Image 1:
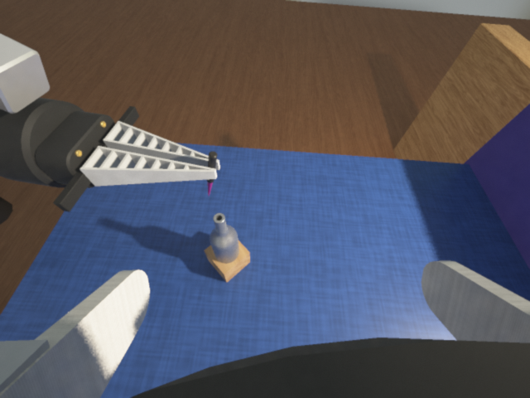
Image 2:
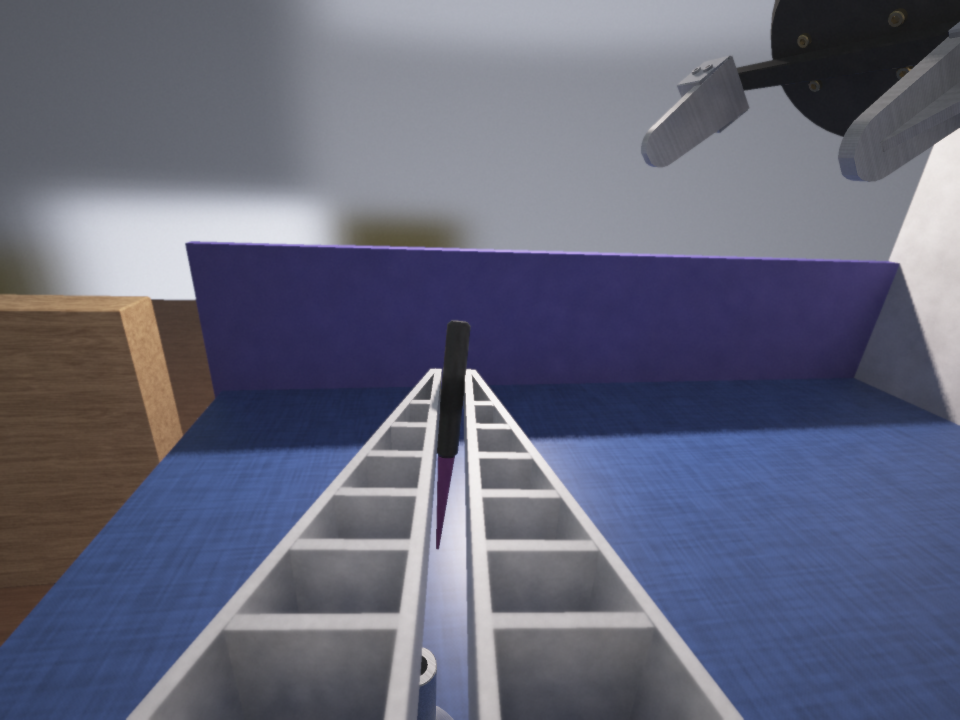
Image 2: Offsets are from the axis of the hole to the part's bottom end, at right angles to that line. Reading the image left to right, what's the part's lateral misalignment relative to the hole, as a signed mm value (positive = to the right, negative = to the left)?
+6.4 mm
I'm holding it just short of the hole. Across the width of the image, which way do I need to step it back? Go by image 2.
To the left.
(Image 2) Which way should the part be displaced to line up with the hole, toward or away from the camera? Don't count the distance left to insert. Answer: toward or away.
away
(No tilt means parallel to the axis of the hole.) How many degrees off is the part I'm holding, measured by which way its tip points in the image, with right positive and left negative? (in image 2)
-4°
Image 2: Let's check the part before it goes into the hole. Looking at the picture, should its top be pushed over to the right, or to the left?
Left
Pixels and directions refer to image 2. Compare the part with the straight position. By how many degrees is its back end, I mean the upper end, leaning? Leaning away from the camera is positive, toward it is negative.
+13°
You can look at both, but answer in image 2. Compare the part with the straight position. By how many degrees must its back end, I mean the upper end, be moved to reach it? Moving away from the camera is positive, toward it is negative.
-13°
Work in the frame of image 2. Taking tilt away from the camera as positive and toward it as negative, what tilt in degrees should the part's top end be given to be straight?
-13°
